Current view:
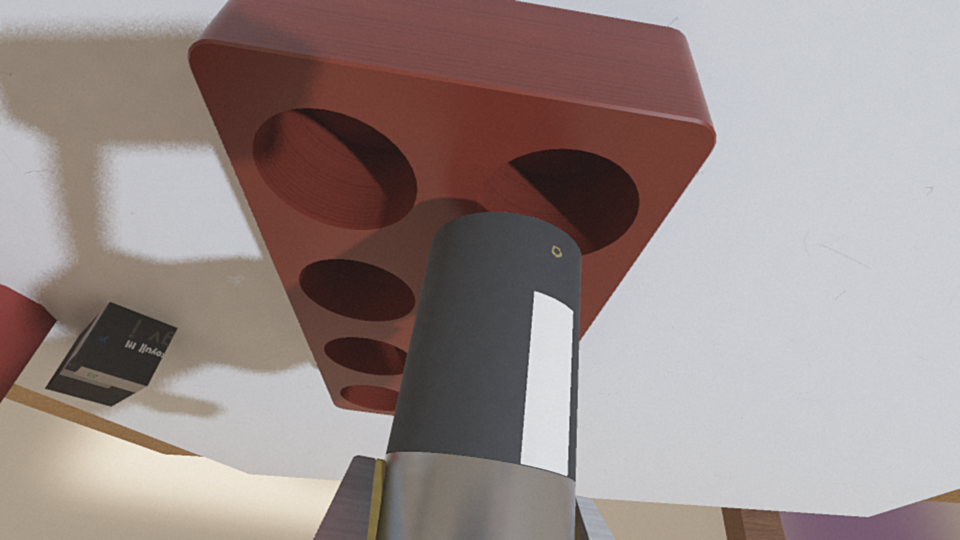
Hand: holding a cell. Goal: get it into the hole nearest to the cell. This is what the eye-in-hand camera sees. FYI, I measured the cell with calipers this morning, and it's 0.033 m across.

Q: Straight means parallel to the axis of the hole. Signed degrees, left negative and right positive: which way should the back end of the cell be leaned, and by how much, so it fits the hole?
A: +3°

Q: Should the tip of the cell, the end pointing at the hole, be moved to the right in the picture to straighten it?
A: No

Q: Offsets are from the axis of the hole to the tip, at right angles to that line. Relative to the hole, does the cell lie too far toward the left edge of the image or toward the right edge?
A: It lies too far toward the left edge.

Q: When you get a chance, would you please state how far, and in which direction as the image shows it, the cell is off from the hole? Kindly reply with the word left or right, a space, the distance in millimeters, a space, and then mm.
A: left 11 mm

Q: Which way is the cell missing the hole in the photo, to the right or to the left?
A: It's missing it to the left.

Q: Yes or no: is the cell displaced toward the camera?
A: No

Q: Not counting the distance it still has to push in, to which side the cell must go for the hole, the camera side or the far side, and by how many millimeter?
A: To the camera side, 3 mm.

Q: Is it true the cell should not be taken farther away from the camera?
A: Yes

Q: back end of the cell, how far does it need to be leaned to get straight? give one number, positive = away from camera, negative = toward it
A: -5°

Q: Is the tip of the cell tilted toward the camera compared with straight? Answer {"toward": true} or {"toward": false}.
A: {"toward": true}

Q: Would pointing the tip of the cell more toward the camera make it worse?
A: Yes
